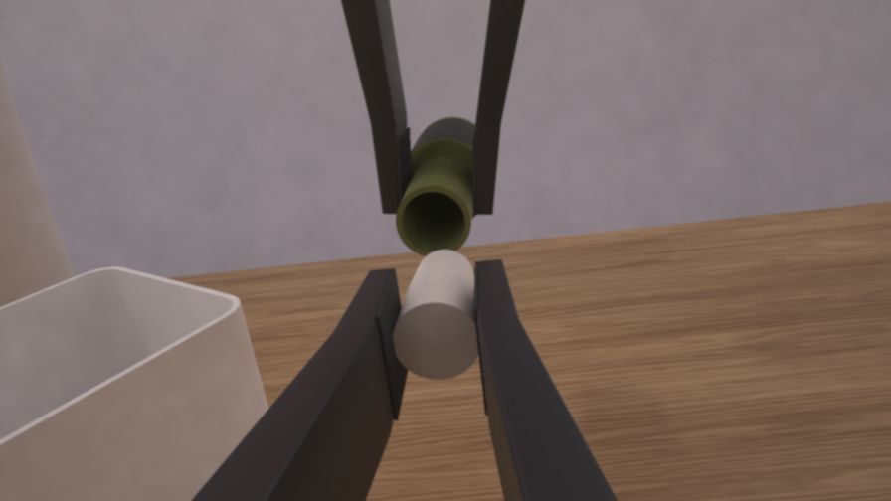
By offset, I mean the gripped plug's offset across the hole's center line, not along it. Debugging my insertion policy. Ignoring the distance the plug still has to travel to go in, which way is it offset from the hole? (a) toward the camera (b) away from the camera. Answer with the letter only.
b
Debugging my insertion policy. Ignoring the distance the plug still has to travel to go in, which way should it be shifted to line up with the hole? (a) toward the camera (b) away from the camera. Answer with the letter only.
a
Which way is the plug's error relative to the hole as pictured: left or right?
Right
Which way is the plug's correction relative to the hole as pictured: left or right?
Left
